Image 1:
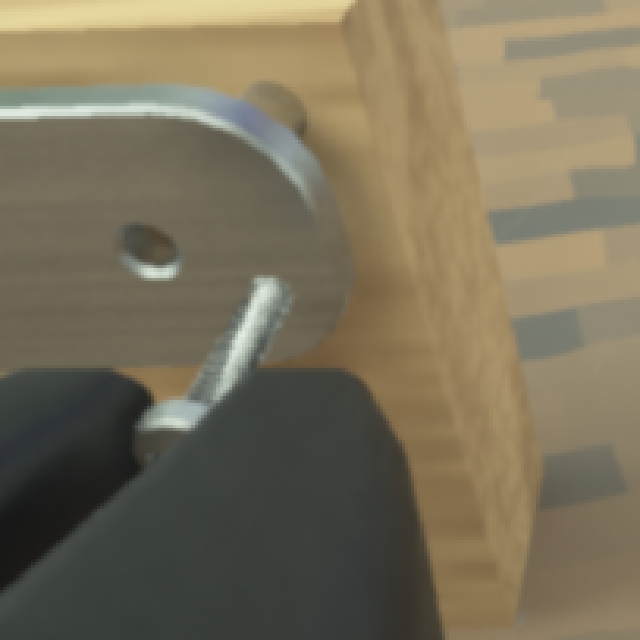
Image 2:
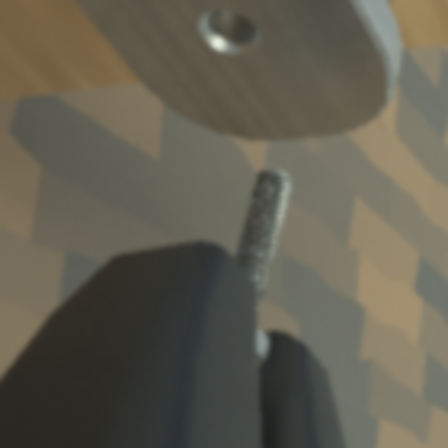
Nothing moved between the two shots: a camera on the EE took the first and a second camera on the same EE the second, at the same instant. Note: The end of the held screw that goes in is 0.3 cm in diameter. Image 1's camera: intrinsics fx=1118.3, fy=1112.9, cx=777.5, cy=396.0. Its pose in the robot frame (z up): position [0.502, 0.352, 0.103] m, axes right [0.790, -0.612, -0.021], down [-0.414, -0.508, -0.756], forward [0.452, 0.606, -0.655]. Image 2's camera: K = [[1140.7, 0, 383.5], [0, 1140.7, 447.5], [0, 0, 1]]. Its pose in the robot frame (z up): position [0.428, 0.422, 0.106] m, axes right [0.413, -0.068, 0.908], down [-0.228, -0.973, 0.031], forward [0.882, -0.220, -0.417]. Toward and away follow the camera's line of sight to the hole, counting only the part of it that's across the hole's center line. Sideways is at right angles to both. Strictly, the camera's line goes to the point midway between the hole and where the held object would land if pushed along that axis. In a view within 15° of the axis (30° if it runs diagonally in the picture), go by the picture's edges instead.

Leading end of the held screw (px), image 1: (271, 293)
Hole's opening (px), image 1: (147, 251)
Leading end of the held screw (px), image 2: (274, 178)
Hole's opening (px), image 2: (230, 32)
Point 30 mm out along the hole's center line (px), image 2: (122, 389)
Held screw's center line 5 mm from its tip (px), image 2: (261, 230)
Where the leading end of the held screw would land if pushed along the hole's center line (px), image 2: (289, 123)
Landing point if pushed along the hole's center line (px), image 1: (296, 249)

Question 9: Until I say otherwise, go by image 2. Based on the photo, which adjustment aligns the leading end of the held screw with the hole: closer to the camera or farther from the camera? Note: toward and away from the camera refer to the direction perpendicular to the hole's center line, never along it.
Closer

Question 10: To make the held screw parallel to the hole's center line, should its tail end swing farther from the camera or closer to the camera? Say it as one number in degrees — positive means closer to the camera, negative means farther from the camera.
0

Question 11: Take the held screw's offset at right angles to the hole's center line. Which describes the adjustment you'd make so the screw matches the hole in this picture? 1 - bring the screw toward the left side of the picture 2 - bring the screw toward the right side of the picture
1
